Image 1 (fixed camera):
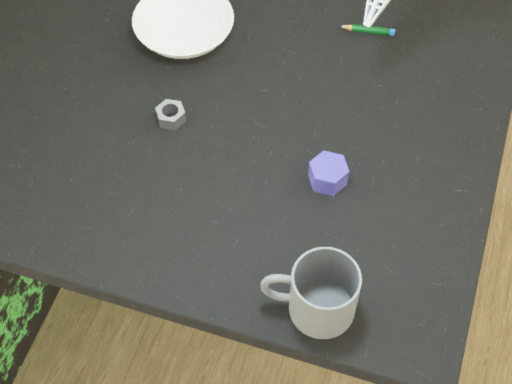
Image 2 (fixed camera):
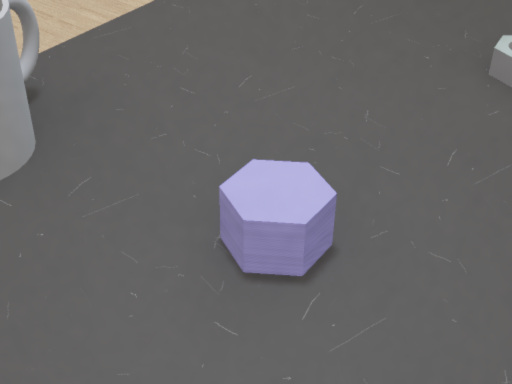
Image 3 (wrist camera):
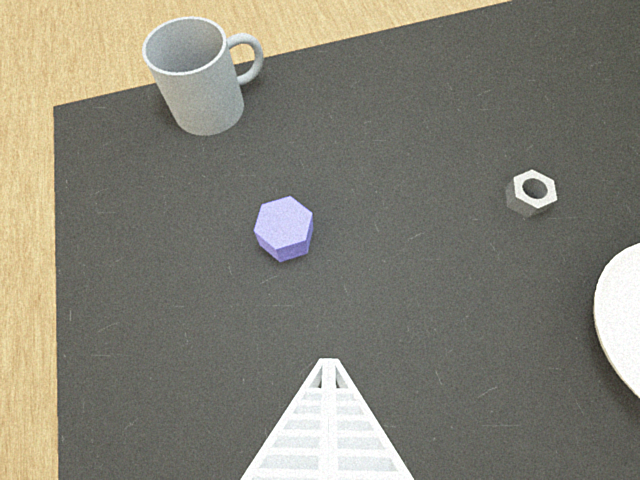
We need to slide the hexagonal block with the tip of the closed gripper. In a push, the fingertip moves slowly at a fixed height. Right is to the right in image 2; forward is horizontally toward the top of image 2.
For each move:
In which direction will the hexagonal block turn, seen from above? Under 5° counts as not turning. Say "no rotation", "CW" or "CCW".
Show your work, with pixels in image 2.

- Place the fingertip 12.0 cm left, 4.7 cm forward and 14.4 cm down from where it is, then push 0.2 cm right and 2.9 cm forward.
Center of mass: [276, 216]
Path: [270, 276] to [274, 234]
The line of the push goes through the center of mass.
That leaves almost no lever to turn it.
Answer: no rotation
